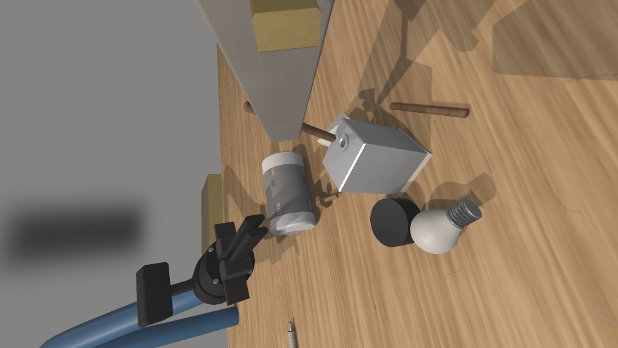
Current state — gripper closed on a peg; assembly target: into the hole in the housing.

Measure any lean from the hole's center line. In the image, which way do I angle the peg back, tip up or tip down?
Tip up

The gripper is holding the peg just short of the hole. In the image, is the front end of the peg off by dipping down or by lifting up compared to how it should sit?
down

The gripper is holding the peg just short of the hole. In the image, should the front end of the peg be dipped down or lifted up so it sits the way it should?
up

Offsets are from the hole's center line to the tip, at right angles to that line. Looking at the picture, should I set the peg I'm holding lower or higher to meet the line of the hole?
lower
